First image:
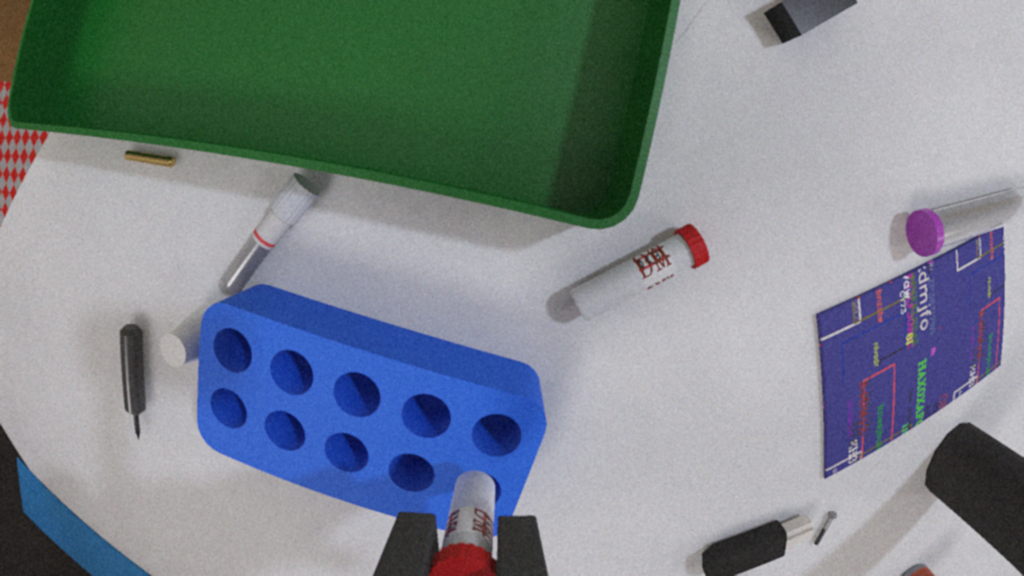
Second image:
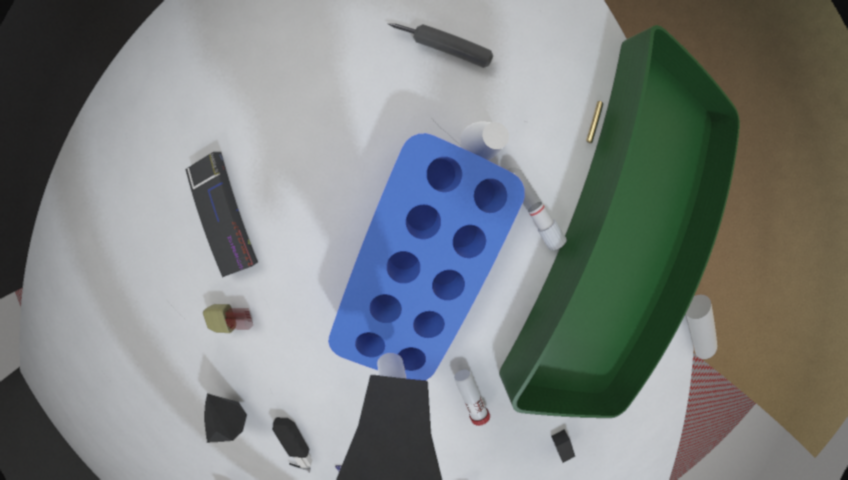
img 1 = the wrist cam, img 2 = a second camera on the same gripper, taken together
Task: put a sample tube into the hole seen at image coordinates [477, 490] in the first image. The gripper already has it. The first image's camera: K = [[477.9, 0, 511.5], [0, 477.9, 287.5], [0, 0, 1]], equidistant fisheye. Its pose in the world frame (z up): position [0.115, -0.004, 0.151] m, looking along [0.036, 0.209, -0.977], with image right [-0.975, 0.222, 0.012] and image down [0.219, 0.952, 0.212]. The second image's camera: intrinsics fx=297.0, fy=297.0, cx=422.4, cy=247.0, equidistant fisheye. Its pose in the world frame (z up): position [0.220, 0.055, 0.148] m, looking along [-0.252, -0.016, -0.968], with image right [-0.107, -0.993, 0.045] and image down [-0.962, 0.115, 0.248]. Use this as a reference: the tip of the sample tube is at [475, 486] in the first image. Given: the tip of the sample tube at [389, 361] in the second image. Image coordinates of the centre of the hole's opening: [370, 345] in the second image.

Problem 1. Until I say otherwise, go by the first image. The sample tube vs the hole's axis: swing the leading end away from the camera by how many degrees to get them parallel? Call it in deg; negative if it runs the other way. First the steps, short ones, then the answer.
Leading end at [475, 486]
30 mm back along its center line: [467, 545]
If it were straight, that would be at [468, 560]
The difference has a component of 13.7 px closer to the camera
At about 3.02 px/mm, that's 13.7 / 3.02 = 4.5 mm
Its rear end leans asin(4.5 / 30) = 9° that way, so its leading end points farther from the camera
So: -9
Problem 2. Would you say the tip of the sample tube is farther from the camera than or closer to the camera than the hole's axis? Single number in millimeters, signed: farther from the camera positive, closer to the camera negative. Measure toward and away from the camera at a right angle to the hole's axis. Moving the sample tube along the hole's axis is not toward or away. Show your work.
The first image: leading end at [475, 486], hole at [477, 490]
The second image: leading end at [389, 361], hole at [370, 345]
Let g be the gap along the axis, d the offset away from the first image's camera, and s the offset to the right in the first image
s ≈ -0.9 mm
In the first image it looks -1.2 mm out along the axis: 0.6 g + 0.8 d = -1.2
In the second image it looks 10.1 mm across the axis (right is positive): -1.0 d + 0.03 s = 10.1
Solving: g = 11.5 mm, d = -10.1 mm
So: -10.1
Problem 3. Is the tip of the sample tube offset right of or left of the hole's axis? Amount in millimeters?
left, 0.9 mm
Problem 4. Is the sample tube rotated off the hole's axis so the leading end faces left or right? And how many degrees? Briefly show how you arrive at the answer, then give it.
Leading end at [475, 486]
30 mm back along its center line: [467, 545]
If it were straight, that would be at [468, 560]
The difference has a component of 1.8 px left
At about 4.44 px/mm, that's 1.8 / 4.44 = 0.4 mm
Its rear end leans asin(0.4 / 30) = 1° that way, so its leading end points right
So: right, 1°
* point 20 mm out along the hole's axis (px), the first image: [474, 532]
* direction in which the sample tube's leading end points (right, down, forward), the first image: [-0.01, -0.06, 1.00]
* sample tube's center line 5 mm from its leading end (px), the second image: [391, 368]
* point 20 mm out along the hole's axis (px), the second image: [364, 370]
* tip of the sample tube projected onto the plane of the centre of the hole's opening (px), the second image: [391, 347]
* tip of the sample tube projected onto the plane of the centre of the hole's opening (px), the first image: [477, 464]
